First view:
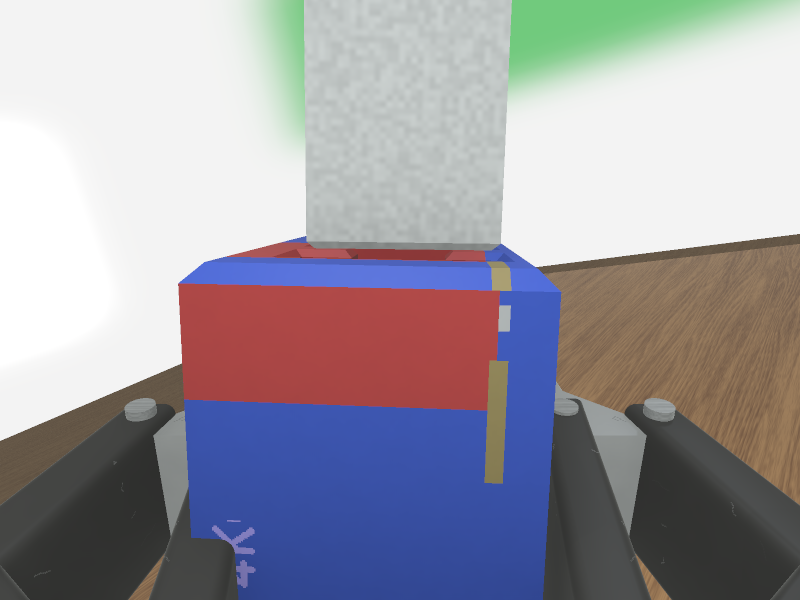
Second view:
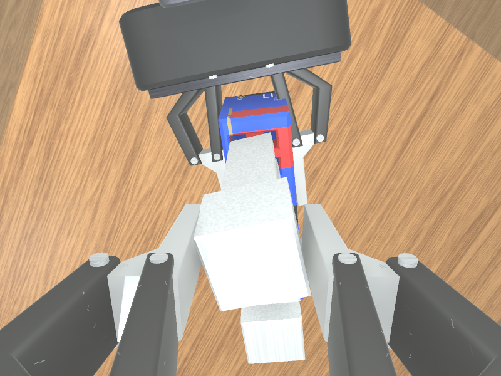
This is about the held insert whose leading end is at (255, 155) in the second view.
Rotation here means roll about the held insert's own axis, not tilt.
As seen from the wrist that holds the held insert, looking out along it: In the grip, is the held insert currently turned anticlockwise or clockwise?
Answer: anticlockwise
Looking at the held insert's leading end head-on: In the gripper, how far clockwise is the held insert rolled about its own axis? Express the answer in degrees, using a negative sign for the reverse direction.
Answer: 14
